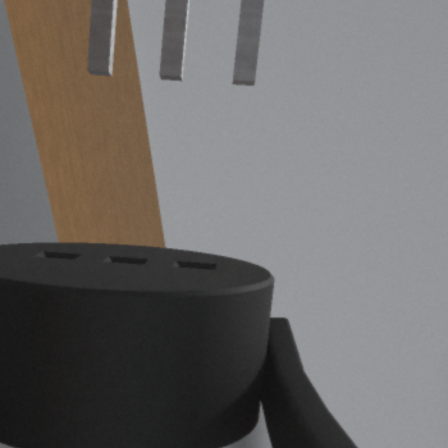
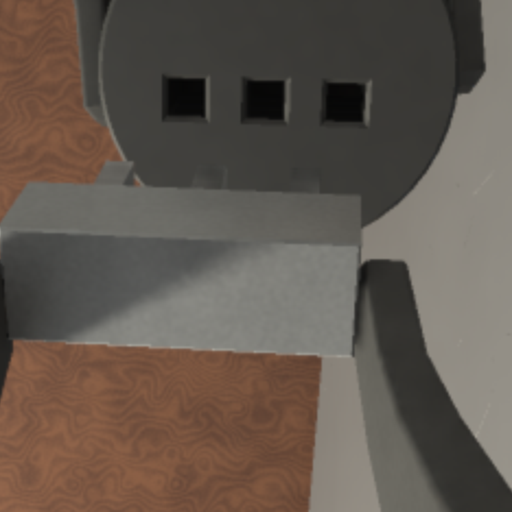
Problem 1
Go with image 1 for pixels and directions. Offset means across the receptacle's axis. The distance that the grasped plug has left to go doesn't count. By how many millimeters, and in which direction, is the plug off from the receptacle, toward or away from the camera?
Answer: 3.9 mm away from the camera
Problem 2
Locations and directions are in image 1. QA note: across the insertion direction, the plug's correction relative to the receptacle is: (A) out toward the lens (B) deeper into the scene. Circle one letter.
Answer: A
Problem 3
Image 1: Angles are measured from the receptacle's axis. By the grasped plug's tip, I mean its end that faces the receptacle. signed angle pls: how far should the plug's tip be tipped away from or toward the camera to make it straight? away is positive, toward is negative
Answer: +5°
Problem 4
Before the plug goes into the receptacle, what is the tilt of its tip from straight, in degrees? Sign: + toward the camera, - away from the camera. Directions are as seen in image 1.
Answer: +5°
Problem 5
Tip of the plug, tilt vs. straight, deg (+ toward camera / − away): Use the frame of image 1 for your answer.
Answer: 5°
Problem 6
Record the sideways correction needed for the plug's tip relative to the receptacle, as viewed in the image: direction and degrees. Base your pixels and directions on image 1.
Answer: Right, 2°
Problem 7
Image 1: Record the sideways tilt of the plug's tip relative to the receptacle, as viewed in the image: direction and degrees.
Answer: Left, 2°
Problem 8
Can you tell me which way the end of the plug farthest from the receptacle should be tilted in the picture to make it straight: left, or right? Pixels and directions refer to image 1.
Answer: Left
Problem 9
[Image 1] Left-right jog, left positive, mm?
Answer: 5.8 mm
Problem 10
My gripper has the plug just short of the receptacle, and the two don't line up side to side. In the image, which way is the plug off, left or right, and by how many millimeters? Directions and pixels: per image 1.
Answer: Right, 5.8 mm
